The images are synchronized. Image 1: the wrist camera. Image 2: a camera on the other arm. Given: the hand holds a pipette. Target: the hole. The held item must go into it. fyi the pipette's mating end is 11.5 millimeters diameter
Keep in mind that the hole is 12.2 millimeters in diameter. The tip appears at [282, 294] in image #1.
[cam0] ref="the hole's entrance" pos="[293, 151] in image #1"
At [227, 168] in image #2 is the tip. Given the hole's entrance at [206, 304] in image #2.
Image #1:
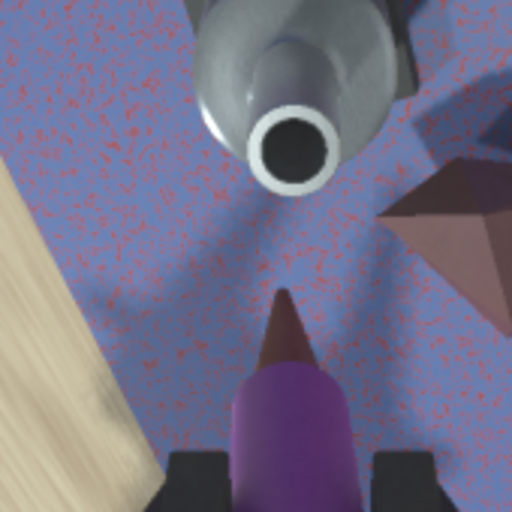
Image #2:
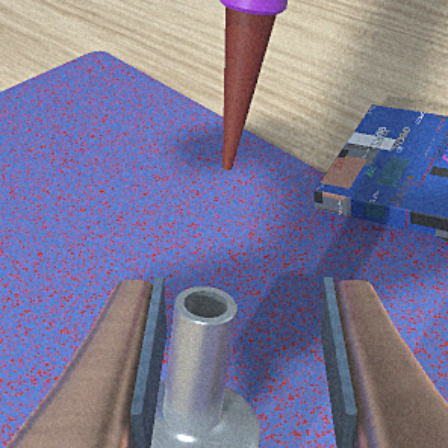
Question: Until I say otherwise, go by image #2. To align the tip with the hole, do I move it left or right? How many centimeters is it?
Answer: left, 0.09 cm
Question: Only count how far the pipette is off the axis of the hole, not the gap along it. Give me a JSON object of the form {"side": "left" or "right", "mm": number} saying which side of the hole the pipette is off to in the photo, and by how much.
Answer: {"side": "right", "mm": 0.9}
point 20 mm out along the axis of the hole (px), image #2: [214, 241]
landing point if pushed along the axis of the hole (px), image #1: [285, 186]
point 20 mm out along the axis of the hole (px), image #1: [293, 193]
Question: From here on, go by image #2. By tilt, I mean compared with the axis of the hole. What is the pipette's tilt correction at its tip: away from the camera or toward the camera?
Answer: The tip needs 3° away from the camera.
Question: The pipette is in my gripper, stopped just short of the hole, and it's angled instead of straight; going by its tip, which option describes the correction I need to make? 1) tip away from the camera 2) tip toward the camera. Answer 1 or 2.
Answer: 1
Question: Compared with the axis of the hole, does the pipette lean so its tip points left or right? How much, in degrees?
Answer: left, 1 degree
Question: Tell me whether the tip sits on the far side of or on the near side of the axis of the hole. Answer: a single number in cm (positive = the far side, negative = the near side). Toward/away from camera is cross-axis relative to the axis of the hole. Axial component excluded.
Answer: -0.65
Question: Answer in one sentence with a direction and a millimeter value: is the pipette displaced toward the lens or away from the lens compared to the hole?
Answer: It is displaced 6.5 mm toward the lens.
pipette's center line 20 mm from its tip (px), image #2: [239, 88]
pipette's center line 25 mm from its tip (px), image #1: [287, 365]
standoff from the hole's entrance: 4.49 cm
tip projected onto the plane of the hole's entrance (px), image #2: [207, 319]
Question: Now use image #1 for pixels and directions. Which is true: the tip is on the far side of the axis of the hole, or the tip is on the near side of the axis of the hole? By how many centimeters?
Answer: far side, 0.64 cm
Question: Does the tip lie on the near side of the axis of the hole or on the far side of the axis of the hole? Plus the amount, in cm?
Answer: far side, 0.64 cm
